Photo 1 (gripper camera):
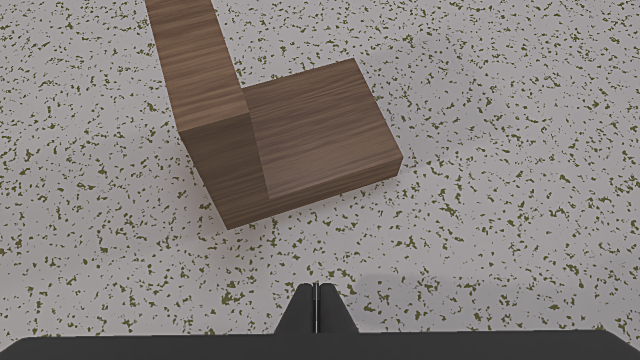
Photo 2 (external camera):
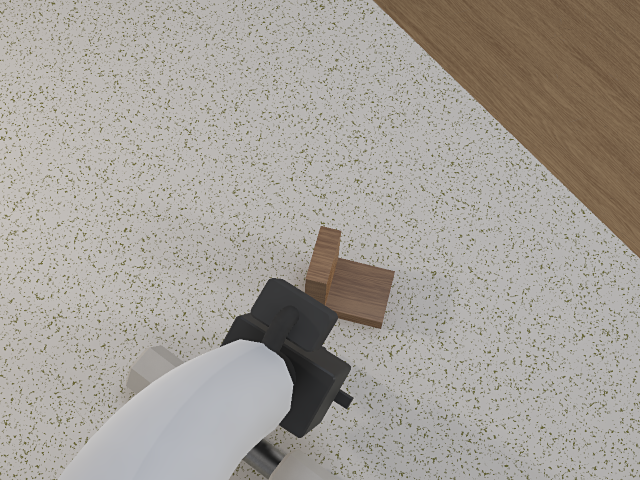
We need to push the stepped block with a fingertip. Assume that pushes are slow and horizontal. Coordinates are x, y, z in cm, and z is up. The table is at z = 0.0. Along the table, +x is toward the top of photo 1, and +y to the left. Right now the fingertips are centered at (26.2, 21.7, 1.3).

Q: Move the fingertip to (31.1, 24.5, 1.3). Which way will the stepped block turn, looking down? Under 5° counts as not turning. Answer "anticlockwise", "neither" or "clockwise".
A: clockwise
